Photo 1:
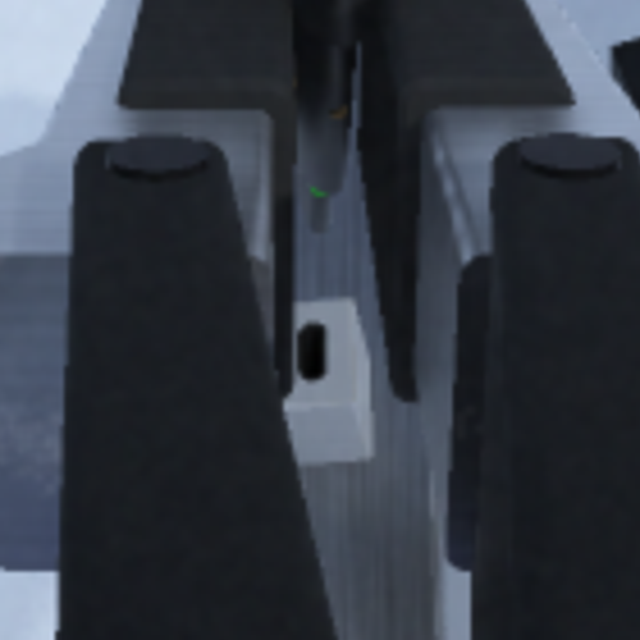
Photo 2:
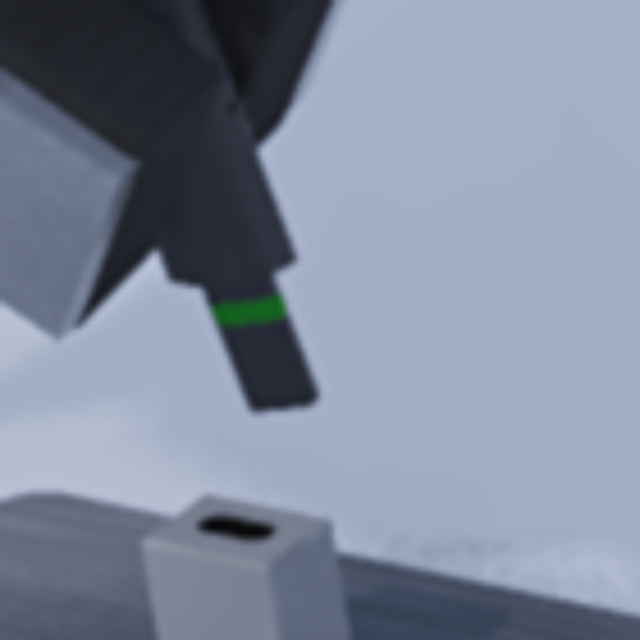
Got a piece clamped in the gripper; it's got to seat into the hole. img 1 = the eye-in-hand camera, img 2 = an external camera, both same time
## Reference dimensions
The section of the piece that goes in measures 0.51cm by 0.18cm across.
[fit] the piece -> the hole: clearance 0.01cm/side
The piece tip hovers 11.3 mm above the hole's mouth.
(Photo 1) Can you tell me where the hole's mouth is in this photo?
(312, 351)

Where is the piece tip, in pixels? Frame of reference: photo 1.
(313, 209)

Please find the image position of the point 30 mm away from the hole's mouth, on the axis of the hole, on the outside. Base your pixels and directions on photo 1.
(249, 152)

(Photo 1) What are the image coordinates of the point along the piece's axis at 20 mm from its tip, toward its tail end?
(319, 81)

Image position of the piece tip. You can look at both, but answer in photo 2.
(285, 403)

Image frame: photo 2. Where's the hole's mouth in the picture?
(236, 528)

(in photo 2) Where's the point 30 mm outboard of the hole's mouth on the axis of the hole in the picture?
(168, 106)

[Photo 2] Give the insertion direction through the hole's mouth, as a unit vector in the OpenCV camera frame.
[0.09, 0.89, 0.45]

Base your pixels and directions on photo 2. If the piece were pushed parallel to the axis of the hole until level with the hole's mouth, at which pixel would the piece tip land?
(309, 559)

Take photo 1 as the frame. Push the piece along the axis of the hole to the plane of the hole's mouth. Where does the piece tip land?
(332, 278)

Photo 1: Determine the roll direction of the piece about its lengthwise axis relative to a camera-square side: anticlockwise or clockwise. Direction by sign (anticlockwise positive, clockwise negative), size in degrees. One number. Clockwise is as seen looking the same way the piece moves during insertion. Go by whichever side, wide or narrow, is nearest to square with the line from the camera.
20

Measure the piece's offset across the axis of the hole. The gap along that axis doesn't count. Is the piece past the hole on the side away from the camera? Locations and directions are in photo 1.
Yes

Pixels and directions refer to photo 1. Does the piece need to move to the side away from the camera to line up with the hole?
No

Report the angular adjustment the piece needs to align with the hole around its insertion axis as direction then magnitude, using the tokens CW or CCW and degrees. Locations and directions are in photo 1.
CW 17

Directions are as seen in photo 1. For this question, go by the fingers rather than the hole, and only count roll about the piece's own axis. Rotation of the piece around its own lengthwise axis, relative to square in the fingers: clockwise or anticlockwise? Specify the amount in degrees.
17 degrees anticlockwise

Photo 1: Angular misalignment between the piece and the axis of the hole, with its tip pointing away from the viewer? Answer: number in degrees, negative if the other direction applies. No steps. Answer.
8

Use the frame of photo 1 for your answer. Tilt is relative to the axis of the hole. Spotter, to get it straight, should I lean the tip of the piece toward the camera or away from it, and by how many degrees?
Toward the camera, 8°

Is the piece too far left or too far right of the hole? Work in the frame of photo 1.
right

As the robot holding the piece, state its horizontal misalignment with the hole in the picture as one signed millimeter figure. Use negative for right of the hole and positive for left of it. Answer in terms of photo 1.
-3.4 mm

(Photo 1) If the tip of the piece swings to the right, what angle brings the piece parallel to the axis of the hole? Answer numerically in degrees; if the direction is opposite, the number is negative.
8
